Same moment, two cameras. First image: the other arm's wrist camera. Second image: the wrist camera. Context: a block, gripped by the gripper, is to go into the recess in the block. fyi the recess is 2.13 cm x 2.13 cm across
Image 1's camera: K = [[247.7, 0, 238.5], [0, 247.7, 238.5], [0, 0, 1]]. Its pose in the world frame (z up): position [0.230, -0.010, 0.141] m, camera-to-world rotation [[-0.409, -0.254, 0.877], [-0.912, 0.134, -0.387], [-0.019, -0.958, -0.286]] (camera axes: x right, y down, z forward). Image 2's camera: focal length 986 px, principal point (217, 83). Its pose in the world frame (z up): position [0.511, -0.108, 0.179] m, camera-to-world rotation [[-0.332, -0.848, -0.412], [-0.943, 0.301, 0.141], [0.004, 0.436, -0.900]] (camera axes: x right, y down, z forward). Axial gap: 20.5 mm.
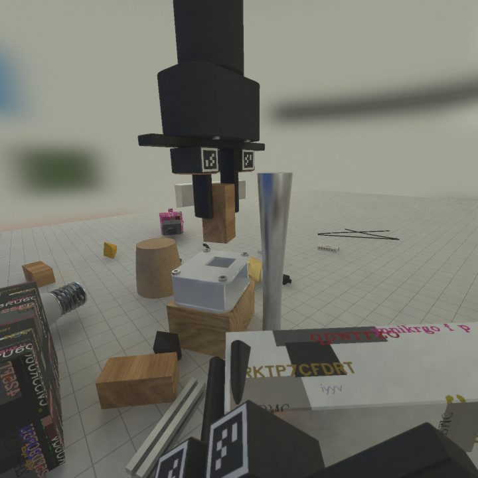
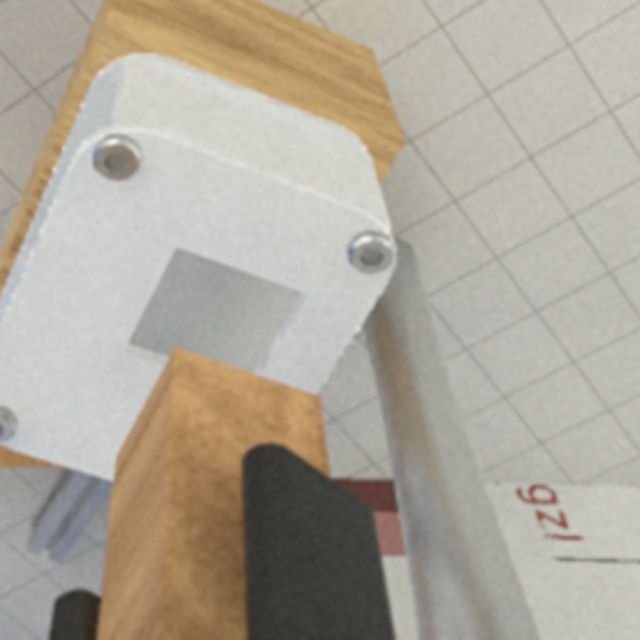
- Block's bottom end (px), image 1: (220, 239)
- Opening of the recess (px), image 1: (220, 261)
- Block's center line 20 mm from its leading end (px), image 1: (219, 215)
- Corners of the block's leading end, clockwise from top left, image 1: (203, 241), (214, 235), (235, 236), (226, 243)
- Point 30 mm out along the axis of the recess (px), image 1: (219, 228)
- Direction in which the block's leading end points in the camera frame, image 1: [0.02, 0.96, 0.28]
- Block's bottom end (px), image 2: (216, 425)
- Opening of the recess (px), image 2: (214, 323)
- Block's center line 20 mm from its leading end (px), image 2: (217, 555)
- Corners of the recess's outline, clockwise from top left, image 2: (176, 246), (308, 294), (248, 394), (122, 351)
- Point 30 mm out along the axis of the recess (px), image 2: (214, 481)
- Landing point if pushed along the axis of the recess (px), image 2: (216, 324)
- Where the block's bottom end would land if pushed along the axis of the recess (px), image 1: (221, 261)
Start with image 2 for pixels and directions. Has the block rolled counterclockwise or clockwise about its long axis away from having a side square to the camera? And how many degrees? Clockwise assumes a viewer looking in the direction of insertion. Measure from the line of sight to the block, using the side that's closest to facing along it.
24° clockwise
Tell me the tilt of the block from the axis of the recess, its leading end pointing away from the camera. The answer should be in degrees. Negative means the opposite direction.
0
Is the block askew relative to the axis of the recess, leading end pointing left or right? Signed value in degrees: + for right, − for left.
0
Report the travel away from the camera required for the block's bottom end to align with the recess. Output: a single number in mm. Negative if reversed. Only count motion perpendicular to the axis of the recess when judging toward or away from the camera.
-0.1
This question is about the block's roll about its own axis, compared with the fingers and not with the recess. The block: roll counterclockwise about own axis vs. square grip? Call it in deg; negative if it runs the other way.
+19
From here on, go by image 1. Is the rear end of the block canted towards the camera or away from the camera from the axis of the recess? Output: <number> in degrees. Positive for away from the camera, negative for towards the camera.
0
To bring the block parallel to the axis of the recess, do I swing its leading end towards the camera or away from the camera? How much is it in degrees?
0°
